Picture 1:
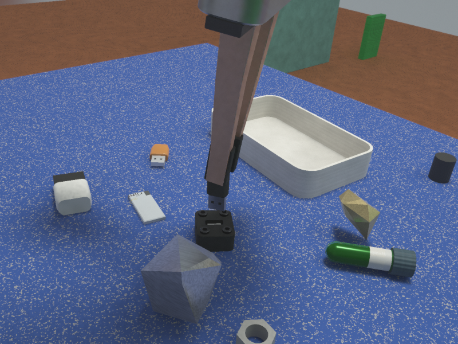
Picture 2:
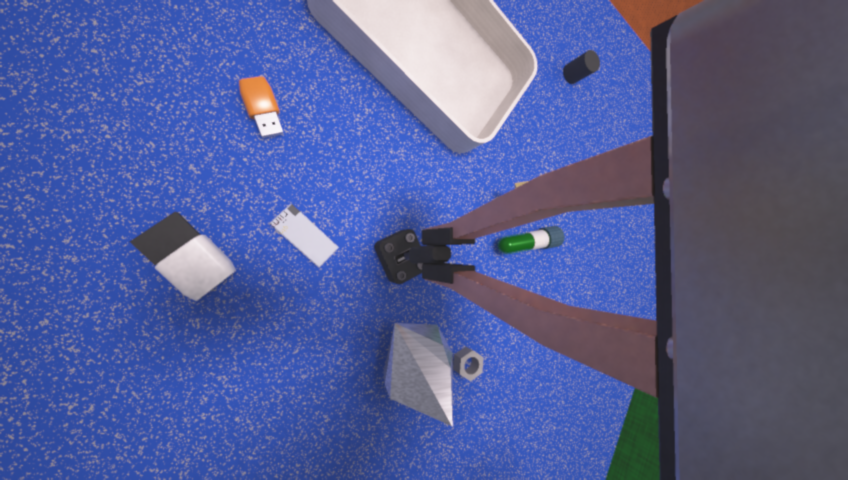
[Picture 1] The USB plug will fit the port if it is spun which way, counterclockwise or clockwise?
counterclockwise

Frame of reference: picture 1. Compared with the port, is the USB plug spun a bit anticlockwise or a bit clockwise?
clockwise

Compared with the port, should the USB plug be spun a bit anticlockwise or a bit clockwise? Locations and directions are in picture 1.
anticlockwise

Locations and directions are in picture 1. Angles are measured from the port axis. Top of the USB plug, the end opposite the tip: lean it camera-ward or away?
Camera-ward

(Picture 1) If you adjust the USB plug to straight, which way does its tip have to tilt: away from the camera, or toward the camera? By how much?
Away from the camera, 4 degrees

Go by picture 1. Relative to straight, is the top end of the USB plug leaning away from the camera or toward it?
It leans 4 degrees away from the camera.

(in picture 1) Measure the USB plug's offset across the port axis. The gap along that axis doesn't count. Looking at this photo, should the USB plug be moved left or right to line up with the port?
It should be moved left.

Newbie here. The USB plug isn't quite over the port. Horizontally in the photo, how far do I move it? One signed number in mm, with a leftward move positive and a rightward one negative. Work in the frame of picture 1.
+1.4 mm

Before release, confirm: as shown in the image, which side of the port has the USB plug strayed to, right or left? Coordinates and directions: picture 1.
Right
